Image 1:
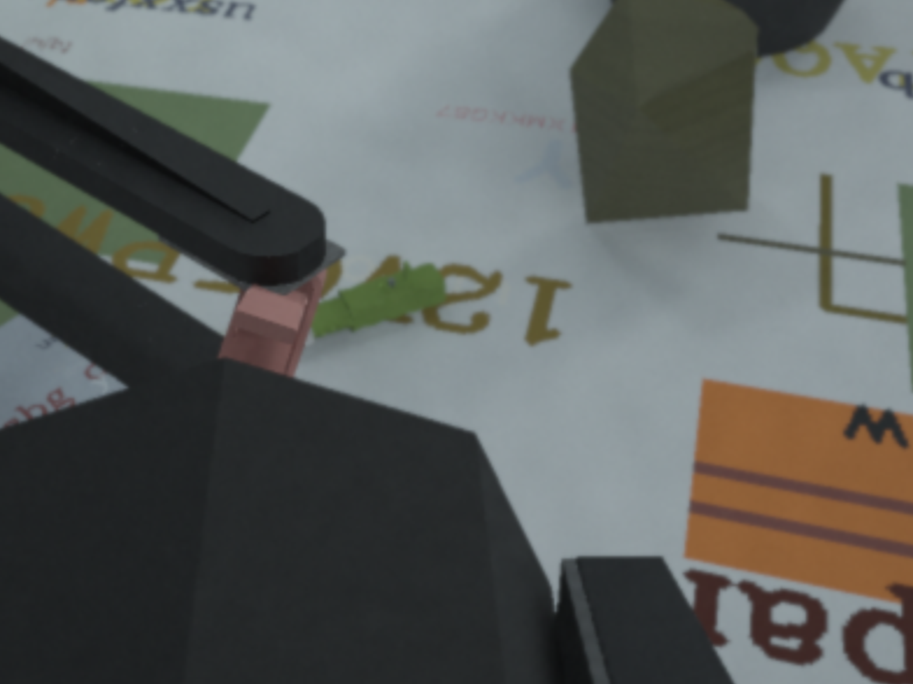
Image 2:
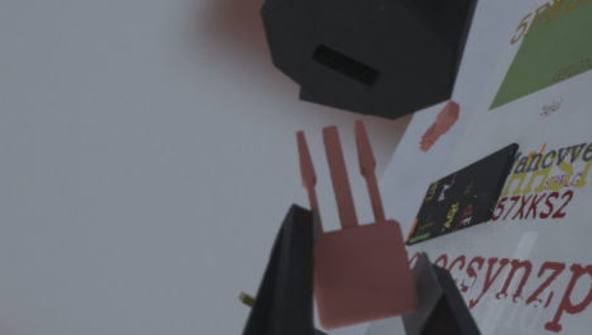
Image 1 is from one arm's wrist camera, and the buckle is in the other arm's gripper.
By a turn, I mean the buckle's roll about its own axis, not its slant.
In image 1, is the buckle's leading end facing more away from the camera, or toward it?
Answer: toward
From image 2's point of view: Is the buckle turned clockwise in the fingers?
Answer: no
